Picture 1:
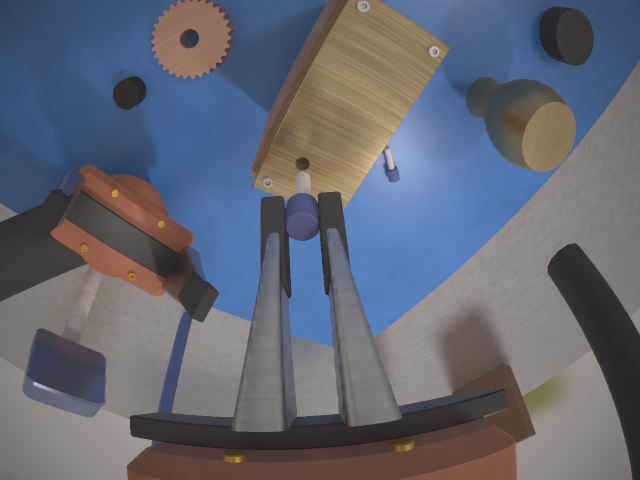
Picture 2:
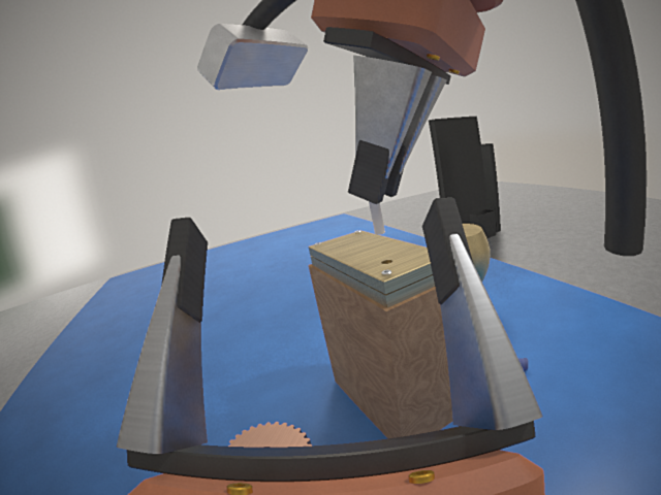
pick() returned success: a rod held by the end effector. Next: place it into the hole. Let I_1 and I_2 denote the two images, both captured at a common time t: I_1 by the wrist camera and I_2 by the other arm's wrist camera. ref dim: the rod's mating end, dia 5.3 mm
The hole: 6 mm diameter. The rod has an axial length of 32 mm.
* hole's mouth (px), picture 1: x=302, y=163
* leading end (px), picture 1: x=303, y=177
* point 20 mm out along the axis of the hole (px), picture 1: x=302, y=187
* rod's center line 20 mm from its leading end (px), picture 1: x=302, y=206
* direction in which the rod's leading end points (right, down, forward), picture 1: [-0.03, -0.60, 0.80]
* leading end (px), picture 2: x=380, y=233
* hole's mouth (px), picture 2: x=386, y=261
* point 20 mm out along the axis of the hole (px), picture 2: x=381, y=224
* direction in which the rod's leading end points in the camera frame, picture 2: [0.22, 0.94, 0.27]
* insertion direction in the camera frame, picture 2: [0.19, 0.94, 0.27]
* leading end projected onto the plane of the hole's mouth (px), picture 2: x=384, y=261
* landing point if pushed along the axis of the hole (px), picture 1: x=302, y=160
